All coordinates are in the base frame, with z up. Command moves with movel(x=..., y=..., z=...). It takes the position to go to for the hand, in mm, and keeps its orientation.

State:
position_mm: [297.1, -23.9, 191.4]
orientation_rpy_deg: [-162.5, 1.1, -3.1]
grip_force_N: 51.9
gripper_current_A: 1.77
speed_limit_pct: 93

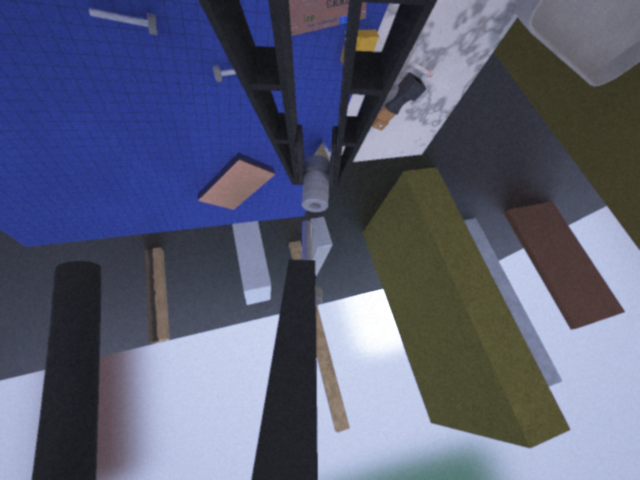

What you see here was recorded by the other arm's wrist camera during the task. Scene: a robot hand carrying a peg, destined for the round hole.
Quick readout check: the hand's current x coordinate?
297.1 mm
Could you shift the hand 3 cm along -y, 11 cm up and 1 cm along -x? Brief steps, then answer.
Now at [297.1, -23.9, 191.4]
Move by [-10.0, -30.0, 110.0]
x: 297.1 - 10.0 = 287.1
y: -23.9 - 30.0 = -53.9
z: 191.4 + 110.0 = 301.4
Answer: movel(x=287.1, y=-53.9, z=301.4)
